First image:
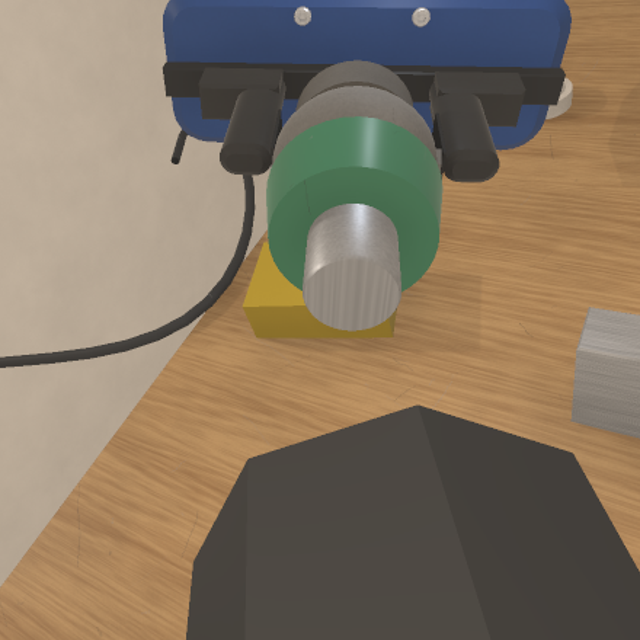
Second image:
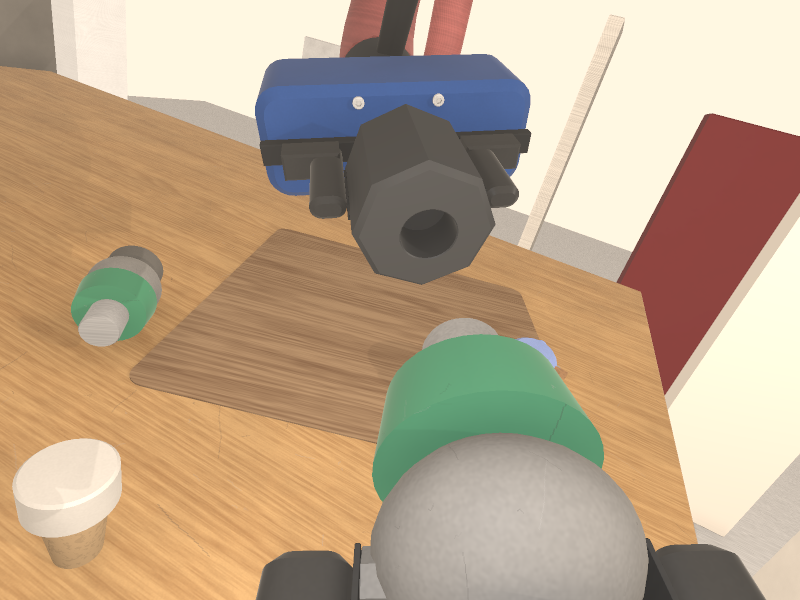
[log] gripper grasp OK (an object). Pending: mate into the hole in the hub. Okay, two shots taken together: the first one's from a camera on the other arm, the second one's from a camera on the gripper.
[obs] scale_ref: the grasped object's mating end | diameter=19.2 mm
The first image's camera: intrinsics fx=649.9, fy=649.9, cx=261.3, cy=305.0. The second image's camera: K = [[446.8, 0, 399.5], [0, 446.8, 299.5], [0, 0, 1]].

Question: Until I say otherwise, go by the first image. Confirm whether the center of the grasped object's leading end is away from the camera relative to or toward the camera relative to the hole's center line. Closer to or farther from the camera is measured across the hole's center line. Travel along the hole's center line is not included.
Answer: Toward
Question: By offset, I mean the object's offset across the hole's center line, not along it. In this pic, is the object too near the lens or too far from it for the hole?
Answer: Too near
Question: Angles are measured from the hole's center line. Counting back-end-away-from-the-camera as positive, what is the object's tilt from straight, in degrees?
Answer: -8 degrees
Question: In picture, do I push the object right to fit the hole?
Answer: No
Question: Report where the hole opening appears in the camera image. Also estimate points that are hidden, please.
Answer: [383, 550]
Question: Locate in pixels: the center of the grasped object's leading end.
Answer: [351, 296]
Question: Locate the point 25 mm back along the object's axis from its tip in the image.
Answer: [352, 222]
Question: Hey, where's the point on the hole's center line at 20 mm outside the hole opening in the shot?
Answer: [361, 437]
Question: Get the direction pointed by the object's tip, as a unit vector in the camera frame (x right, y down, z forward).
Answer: [-0.11, 0.67, -0.74]
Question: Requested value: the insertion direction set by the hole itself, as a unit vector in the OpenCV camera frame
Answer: [0.01, 0.54, -0.84]
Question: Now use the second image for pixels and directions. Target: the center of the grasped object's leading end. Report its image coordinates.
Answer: [461, 348]
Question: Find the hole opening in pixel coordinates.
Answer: [429, 235]
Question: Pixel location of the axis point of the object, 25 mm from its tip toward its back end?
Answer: [477, 429]
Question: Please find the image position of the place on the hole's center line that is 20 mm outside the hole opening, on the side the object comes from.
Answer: [441, 272]
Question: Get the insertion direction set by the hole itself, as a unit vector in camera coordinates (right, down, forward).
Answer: [-0.14, -0.67, 0.73]
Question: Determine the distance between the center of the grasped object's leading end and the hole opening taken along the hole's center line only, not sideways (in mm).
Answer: 54.2
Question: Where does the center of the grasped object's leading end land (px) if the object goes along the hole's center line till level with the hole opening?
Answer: [422, 226]
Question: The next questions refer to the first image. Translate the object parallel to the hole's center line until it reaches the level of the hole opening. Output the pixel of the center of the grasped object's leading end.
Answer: [405, 529]
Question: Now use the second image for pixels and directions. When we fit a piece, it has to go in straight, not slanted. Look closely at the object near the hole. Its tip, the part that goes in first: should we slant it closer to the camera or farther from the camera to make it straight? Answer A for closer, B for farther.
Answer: A
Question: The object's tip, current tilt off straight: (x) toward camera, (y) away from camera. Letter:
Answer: y
